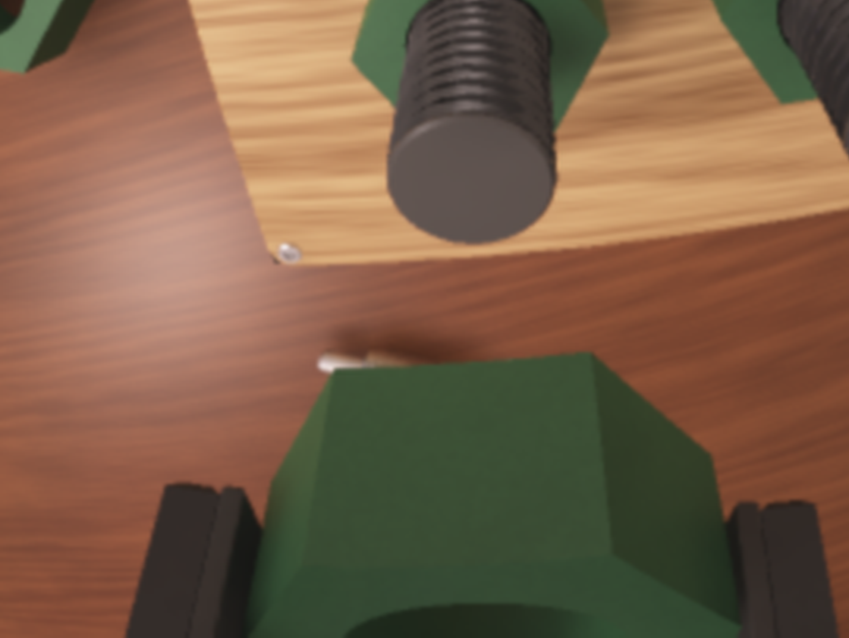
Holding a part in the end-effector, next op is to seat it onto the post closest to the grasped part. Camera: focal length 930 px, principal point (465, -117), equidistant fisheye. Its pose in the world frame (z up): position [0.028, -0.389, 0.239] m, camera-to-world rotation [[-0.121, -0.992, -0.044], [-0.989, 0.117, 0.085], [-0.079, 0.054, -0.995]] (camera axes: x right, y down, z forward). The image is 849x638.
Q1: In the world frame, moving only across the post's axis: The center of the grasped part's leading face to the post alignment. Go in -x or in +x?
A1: +x
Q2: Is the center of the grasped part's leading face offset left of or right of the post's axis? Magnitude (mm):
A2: 3.2 mm right
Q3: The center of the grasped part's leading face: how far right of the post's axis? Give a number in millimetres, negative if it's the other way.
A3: 3.2
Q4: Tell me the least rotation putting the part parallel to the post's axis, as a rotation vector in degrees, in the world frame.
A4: [-1, 0, 0]
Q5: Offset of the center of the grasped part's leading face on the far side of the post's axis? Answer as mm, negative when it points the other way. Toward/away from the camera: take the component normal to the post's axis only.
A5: 2.0
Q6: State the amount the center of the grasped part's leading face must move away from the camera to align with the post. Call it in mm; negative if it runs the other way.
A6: -2.0
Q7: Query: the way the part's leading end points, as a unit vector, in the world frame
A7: [0.31, 0.02, -0.95]
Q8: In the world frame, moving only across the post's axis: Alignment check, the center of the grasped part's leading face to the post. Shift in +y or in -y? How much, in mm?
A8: 2.9 mm +y
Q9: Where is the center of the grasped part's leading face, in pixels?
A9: (487, 476)
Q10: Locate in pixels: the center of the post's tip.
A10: (470, 186)
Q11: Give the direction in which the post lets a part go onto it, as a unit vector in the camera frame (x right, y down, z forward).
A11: [0.04, -0.35, 0.94]
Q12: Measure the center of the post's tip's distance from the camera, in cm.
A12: 12.7 cm
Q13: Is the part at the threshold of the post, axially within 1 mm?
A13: No
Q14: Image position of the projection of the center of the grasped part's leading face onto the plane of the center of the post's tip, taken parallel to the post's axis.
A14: (494, 197)
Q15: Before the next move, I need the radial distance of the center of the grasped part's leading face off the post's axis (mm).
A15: 3.8
